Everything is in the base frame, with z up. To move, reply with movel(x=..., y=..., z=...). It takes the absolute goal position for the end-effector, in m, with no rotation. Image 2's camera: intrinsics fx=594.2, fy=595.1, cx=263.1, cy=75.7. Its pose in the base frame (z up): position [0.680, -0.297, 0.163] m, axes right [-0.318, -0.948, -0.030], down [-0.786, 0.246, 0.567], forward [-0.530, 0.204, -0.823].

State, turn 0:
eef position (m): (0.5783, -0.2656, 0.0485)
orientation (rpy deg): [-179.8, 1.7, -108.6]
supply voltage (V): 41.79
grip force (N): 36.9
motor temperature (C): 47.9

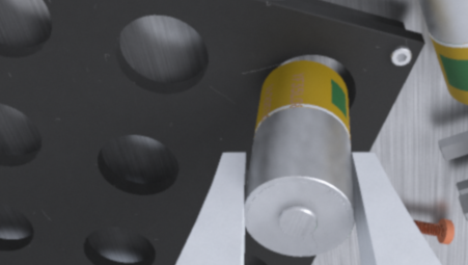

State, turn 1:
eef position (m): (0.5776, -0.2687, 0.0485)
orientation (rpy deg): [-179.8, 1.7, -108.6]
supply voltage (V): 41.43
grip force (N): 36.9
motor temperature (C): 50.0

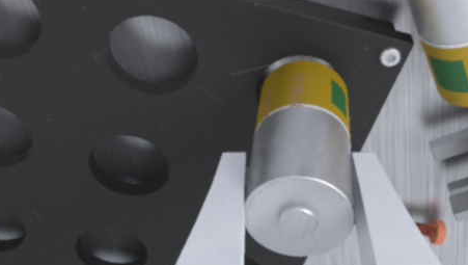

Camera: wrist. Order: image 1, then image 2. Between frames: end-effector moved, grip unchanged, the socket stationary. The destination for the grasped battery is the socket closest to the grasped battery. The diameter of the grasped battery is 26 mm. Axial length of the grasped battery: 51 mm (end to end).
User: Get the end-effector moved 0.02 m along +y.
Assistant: movel(x=0.5776, y=-0.2487, z=0.0485)
